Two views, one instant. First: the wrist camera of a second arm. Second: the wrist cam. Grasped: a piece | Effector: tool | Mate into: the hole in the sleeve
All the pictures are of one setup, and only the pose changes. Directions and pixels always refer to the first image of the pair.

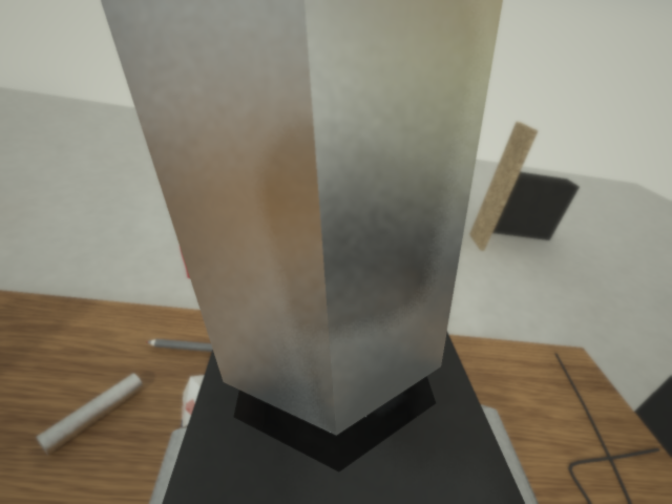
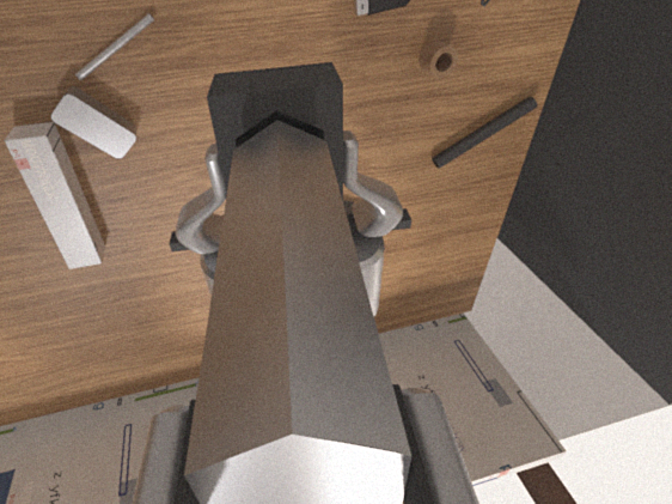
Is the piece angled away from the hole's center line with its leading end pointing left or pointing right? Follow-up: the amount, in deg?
0 degrees
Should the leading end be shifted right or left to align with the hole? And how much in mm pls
0.1 mm right
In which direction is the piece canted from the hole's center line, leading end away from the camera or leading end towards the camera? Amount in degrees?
0 degrees
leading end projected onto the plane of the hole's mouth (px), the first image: (332, 363)

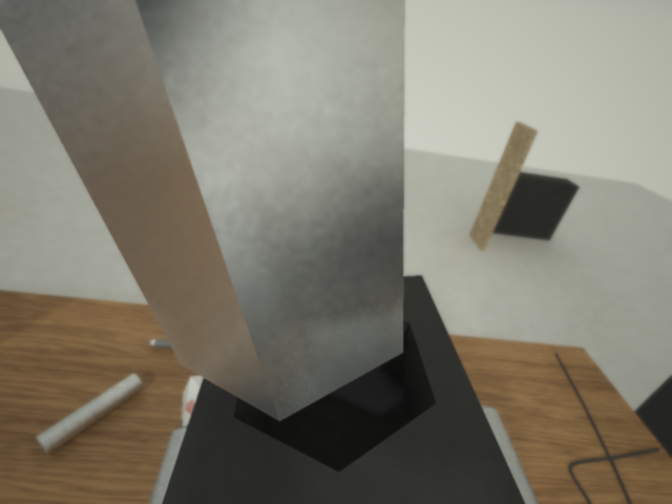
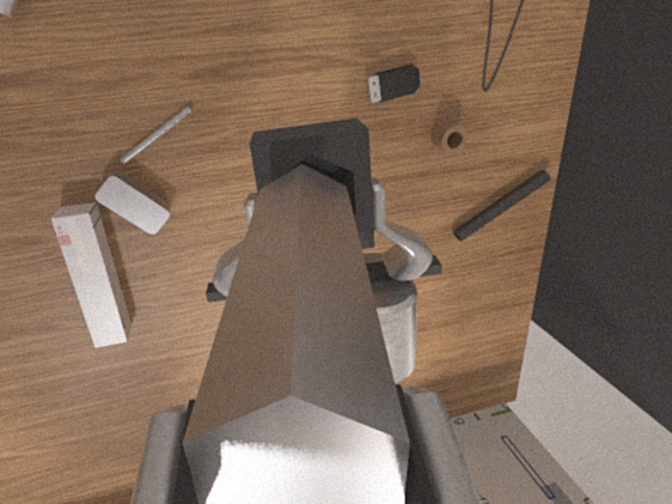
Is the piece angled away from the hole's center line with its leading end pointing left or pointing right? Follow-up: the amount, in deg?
4 degrees right
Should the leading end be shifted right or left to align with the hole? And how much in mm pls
5.1 mm right
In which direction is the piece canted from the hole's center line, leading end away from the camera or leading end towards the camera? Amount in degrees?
2 degrees away
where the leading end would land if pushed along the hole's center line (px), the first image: (302, 364)

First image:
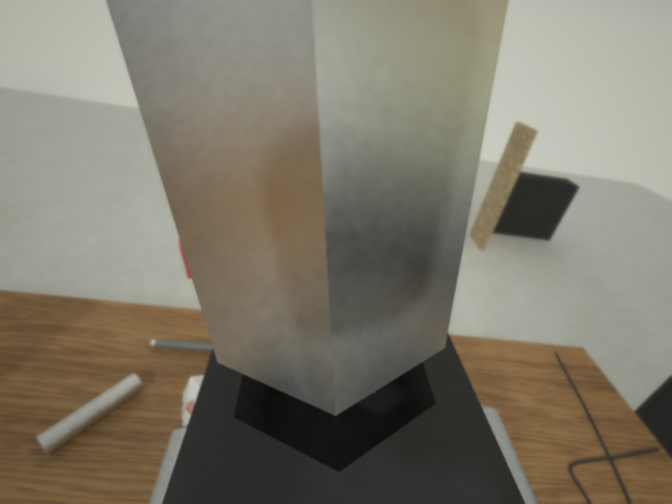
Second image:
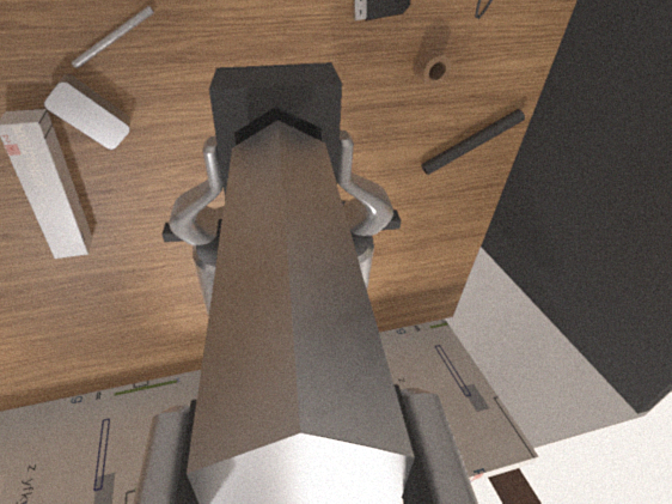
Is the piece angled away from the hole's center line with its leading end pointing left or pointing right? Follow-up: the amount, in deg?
0 degrees
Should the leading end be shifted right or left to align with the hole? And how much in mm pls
0.0 mm
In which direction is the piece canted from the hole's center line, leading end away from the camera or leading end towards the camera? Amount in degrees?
0 degrees
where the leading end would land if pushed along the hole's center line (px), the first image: (332, 363)
